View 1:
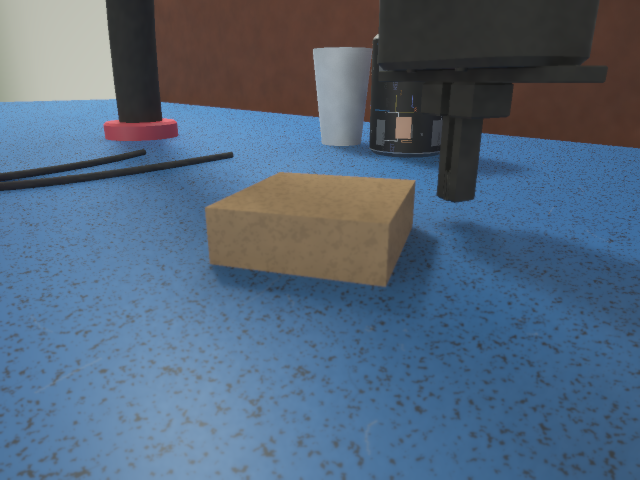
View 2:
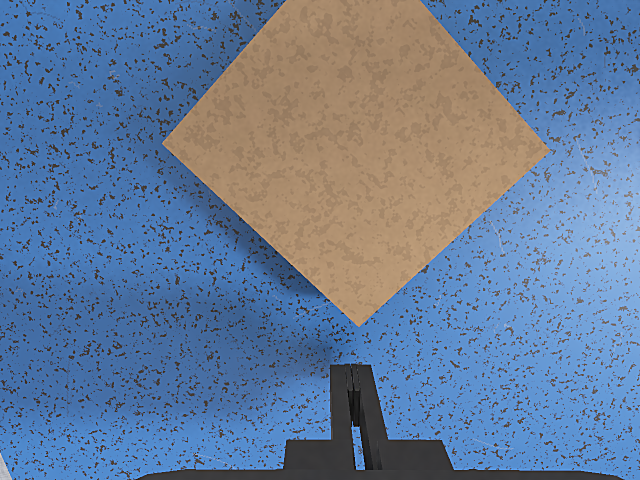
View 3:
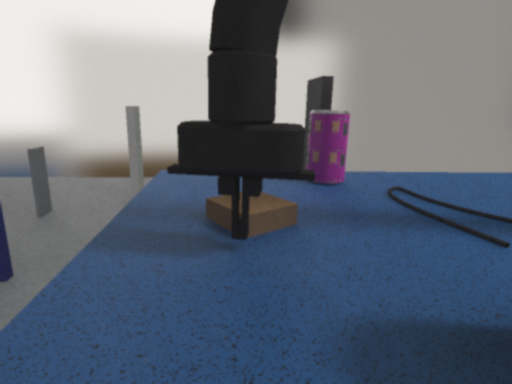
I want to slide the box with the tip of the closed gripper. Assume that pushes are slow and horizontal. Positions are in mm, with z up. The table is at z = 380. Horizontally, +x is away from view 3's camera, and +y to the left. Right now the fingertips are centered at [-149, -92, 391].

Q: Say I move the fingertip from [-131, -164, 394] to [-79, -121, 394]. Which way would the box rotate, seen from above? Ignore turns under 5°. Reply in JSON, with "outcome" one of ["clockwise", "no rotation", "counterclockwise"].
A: {"outcome": "counterclockwise"}
